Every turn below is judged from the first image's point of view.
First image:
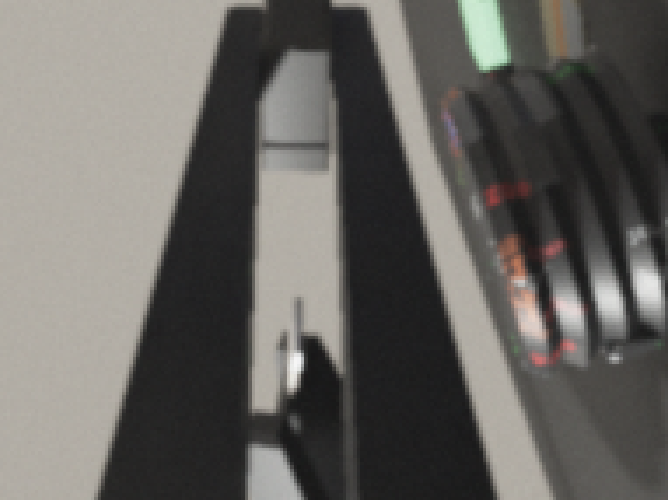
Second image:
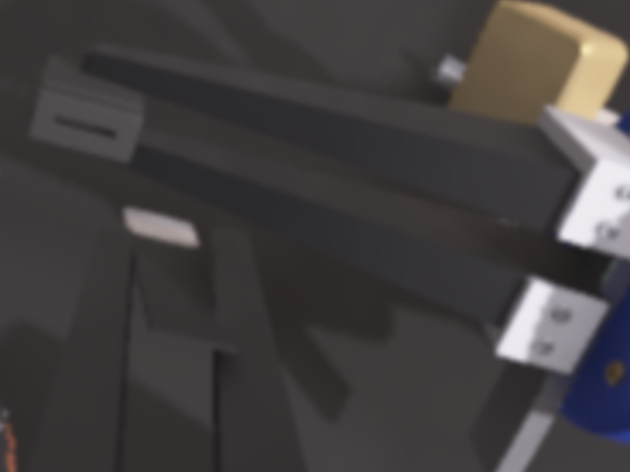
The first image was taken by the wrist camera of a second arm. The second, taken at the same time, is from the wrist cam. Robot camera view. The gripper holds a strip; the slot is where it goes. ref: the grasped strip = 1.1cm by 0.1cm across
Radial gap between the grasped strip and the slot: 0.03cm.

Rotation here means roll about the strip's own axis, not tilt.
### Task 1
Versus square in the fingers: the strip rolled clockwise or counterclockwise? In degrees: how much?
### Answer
Counterclockwise, 16 degrees
